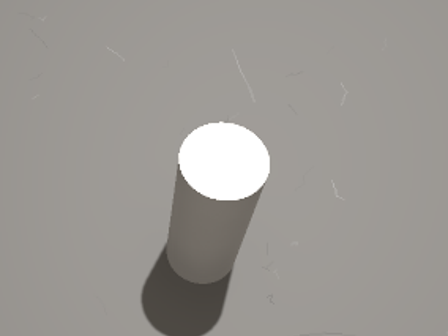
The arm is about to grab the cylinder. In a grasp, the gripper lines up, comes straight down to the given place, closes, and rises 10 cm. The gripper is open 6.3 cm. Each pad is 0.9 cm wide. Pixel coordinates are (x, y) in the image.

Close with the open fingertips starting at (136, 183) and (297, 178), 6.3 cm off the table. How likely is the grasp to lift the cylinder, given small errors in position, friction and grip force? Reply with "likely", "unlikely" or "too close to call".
likely
